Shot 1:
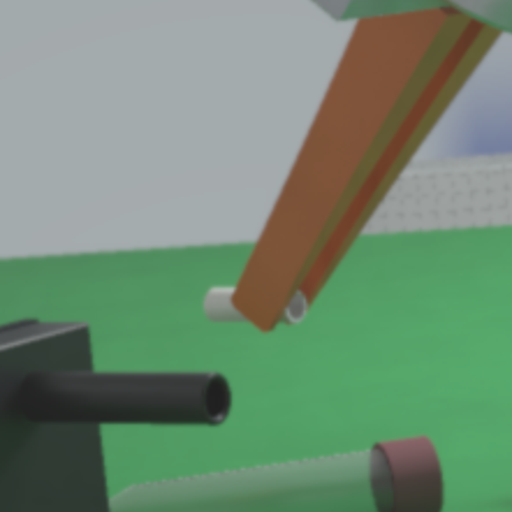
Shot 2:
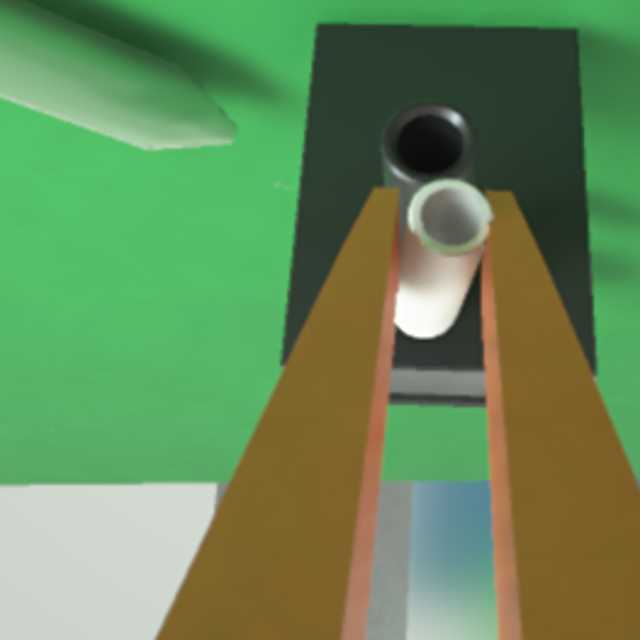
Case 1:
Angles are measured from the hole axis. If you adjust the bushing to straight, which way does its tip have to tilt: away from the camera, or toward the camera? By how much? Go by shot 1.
Toward the camera, 6 degrees
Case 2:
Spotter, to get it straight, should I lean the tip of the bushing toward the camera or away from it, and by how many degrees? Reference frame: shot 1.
Toward the camera, 6°
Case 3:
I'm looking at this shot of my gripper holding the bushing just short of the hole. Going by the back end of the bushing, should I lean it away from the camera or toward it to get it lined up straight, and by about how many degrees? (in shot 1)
Away from the camera, 6°
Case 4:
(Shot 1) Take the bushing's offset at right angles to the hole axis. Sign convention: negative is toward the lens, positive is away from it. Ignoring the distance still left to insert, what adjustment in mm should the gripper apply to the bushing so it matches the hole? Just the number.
3.9
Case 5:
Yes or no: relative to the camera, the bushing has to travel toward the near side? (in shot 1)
No
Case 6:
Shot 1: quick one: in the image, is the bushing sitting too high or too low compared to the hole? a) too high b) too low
a
